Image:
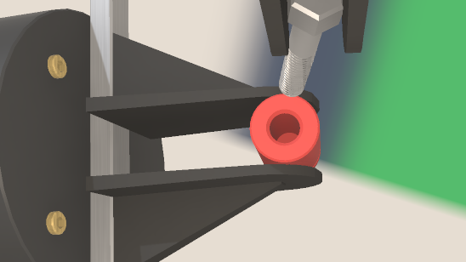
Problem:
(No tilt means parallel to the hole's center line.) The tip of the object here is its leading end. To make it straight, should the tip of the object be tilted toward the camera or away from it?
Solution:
The tip should be tilted 7° away from the camera.
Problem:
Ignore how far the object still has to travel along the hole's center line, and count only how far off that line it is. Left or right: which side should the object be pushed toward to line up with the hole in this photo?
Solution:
left
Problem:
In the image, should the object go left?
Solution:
Yes
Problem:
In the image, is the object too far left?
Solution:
No
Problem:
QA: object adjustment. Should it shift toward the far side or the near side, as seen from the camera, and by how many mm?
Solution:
Near side, 4.9 mm
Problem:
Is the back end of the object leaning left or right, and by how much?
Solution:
Right, 12°
